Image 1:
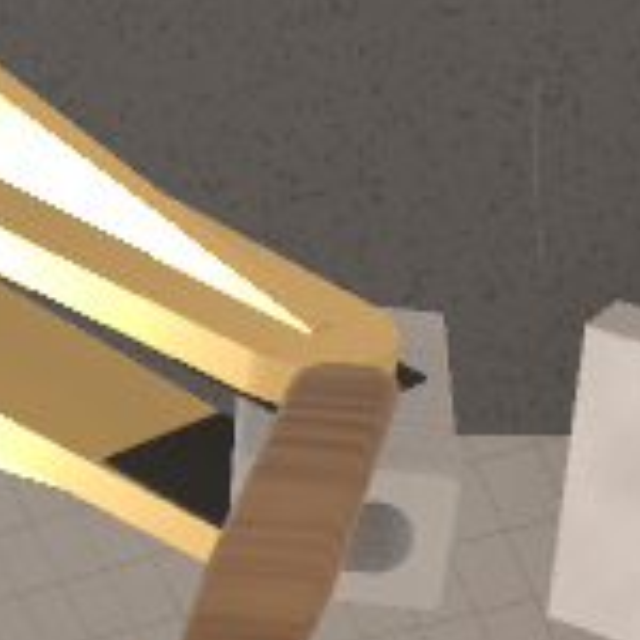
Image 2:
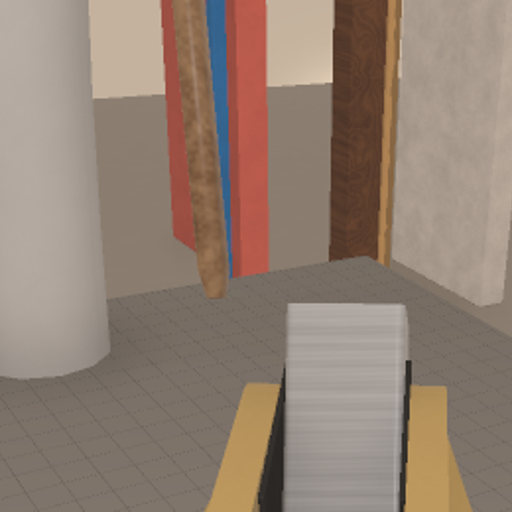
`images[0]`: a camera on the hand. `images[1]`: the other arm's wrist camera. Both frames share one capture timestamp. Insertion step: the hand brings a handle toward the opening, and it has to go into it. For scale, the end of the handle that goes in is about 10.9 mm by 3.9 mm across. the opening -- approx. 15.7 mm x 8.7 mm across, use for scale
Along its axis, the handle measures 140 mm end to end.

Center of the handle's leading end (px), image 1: (351, 374)
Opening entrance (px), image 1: (340, 534)
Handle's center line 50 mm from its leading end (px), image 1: (265, 588)
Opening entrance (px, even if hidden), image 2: (352, 317)
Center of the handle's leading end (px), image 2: (216, 298)
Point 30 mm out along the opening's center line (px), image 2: (355, 117)
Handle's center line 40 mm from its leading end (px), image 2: (190, 16)
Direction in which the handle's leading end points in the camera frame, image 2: [0.08, 0.99, 0.10]
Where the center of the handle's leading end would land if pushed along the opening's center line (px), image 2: (216, 314)
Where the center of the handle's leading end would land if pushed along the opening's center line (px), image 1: (350, 363)
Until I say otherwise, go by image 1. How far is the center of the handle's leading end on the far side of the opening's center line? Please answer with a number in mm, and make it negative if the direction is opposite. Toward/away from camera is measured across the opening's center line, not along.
-19.8
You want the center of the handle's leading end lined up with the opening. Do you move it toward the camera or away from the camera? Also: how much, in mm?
Away, 19.8 mm
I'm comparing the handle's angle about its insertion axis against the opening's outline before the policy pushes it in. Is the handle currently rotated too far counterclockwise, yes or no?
Yes.
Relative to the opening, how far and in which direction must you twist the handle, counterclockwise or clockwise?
Twist it 5° clockwise.
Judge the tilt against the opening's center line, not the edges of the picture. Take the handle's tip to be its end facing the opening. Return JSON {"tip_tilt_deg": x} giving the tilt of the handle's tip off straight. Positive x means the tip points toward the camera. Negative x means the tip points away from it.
{"tip_tilt_deg": -6}
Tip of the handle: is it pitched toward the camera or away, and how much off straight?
Away, 6°
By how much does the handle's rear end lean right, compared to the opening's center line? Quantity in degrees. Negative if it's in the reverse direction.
-8
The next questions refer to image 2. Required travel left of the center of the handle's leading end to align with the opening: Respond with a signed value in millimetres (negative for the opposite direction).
-19.8
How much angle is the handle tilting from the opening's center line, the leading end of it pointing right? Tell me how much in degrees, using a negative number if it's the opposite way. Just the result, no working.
6
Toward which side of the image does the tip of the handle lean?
Right
